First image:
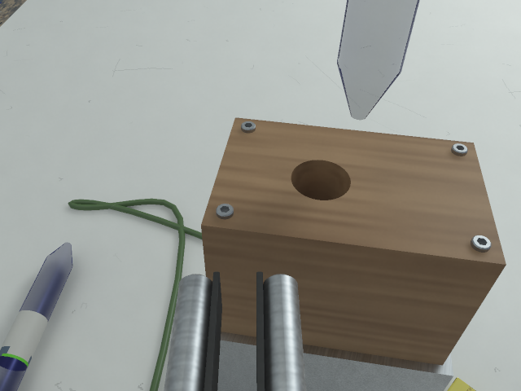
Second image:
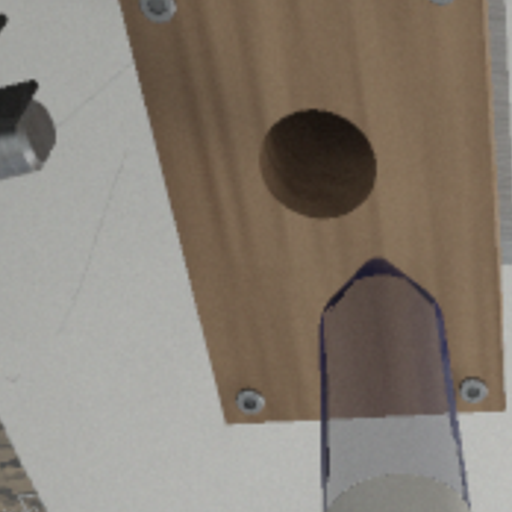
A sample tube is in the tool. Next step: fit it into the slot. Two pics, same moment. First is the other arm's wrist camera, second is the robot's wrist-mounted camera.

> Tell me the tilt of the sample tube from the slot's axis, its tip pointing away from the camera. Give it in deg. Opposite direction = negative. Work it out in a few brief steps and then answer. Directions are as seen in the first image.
If it were straight, the sample tube would be seen about 56° from end-on
It's seen about 62° from end-on
Its rear end leans 62 - 56 = 6° further from the camera, so its tip points nearer to the camera
Answer: -6
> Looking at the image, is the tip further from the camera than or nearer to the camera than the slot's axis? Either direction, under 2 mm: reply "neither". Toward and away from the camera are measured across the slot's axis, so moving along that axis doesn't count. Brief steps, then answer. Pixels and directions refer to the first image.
The first image: tip at (358, 116), slot at (320, 179)
The second image: tip at (377, 269), slot at (318, 165)
Let g be the gap along the axis, d the offset away from the first image's camera, and s the offset to the right in the first image
s ≈ 7.5 mm
In the first image it looks 19.3 mm out along the axis: 0.74 g + 0.67 d - 0.02 s = 19.3
In the second image it looks 11.3 mm across the axis (right is positive): 0.97 d + 0.26 s = 11.3
Solving: g = 17.6 mm, d = 9.6 mm
Answer: further
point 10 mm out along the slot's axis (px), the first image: (324, 153)
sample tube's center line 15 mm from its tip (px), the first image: (368, 66)
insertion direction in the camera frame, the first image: [-0.01, 0.71, 0.71]
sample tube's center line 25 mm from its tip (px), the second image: (385, 371)
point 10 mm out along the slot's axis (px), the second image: (311, 197)
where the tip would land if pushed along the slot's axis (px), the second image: (384, 211)
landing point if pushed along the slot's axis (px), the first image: (348, 162)
